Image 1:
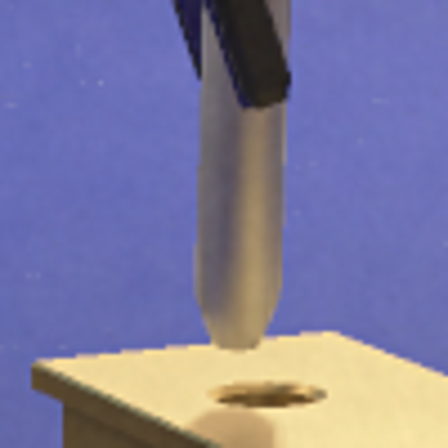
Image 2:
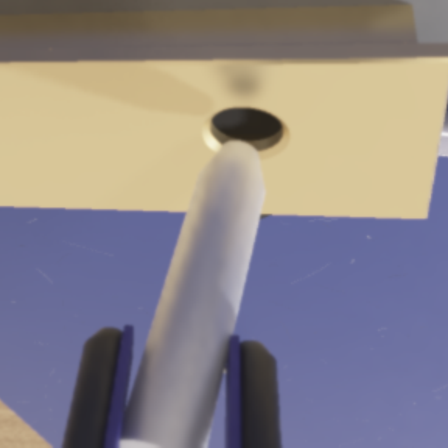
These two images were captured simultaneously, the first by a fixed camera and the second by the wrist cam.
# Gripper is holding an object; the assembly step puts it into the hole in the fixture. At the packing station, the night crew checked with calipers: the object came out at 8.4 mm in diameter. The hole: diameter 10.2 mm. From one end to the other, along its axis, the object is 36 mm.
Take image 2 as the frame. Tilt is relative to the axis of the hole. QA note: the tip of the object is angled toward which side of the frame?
Right

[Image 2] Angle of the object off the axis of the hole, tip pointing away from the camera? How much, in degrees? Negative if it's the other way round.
1

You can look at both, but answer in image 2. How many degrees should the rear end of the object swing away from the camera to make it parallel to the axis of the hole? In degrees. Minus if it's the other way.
1

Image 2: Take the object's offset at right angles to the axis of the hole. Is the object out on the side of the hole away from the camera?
No

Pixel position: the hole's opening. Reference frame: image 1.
[266, 394]

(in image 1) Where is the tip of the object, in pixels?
[236, 342]

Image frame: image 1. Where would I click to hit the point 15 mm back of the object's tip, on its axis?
[240, 196]

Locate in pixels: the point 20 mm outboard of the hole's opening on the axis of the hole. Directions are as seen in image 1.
[266, 193]

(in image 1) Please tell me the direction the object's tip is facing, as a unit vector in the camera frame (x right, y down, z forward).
[-0.01, 0.93, 0.37]

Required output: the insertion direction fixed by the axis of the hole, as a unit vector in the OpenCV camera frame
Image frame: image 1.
[0.02, 0.97, 0.23]

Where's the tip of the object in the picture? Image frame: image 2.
[239, 153]

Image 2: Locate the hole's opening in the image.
[245, 134]

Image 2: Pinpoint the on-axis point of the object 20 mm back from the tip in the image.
[200, 297]

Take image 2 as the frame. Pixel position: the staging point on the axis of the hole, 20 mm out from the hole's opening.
[235, 271]

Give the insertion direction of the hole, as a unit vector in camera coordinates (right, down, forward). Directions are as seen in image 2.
[0.13, -0.72, 0.68]

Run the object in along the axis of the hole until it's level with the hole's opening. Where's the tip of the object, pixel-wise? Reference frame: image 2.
[242, 119]

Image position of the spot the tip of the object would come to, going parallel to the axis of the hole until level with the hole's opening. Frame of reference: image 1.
[236, 398]

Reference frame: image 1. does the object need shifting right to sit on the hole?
yes

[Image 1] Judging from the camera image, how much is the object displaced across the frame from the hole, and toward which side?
3 mm toward the left
